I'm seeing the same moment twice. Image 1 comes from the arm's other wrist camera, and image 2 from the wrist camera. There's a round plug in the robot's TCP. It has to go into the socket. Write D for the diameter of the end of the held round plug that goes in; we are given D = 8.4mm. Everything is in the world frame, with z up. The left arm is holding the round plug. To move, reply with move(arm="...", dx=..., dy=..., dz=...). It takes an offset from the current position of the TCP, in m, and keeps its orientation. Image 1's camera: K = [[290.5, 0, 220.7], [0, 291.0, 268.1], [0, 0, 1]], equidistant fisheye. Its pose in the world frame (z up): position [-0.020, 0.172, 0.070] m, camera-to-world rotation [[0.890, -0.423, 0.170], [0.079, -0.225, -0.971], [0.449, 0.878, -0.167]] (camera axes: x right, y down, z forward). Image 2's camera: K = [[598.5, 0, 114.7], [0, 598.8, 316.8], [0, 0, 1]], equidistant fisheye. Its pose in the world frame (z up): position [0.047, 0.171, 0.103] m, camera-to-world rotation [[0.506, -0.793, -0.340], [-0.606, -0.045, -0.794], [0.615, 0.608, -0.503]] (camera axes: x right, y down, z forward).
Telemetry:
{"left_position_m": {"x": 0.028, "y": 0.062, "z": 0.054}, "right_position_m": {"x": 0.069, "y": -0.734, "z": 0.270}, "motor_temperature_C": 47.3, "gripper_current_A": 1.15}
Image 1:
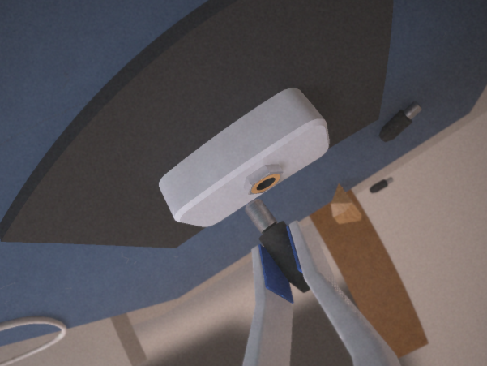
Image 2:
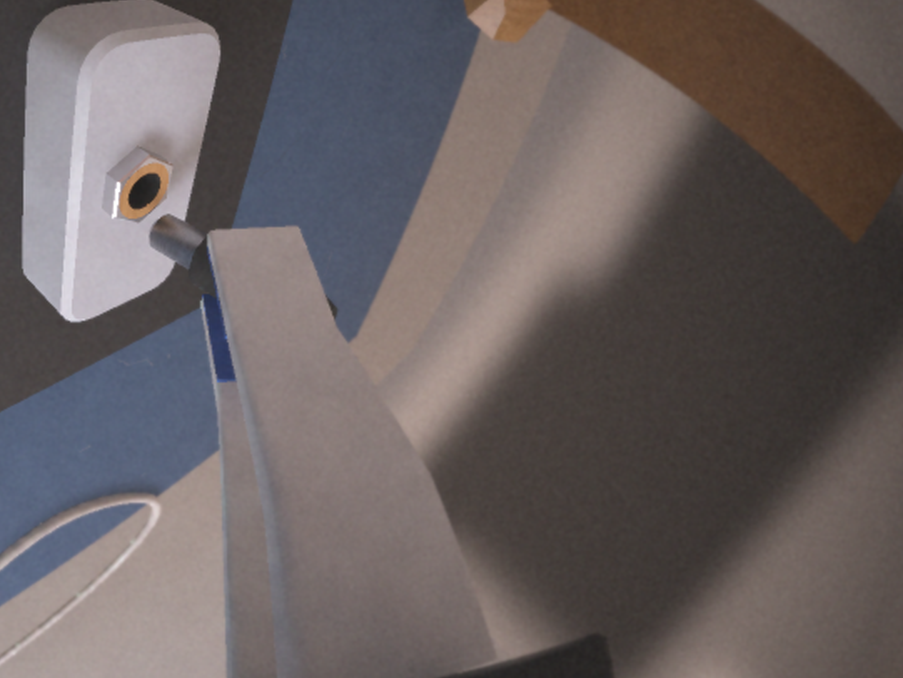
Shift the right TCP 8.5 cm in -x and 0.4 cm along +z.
move(arm="right", dx=-0.085, dy=0.000, dz=0.004)

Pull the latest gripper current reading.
1.15 A
